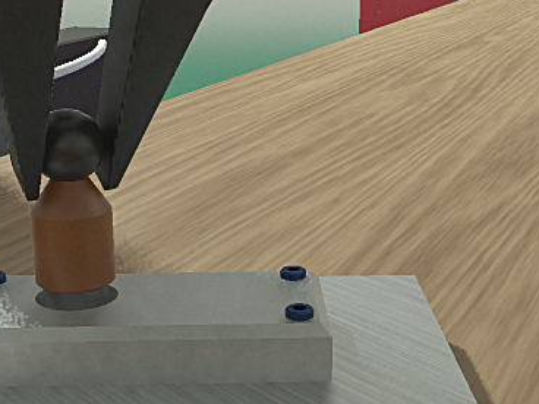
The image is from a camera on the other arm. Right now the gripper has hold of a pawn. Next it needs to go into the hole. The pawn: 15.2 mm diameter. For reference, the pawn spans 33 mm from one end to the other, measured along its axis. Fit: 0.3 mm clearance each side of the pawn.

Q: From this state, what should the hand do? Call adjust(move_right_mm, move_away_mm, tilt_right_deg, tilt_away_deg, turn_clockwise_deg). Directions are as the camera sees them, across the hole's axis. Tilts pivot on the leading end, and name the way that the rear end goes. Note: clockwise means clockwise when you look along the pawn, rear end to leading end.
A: adjust(0.0, 0.0, 0, 0, 0)
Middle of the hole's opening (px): (76, 295)
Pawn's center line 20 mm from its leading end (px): (69, 178)
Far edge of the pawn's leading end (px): (75, 268)
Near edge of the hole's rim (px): (77, 310)
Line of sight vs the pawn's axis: 71 deg
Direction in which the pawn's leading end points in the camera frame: [0.01, 0.95, 0.30]
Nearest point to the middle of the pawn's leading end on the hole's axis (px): (75, 280)
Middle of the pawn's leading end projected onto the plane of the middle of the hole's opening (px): (76, 295)
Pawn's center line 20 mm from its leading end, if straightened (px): (69, 178)
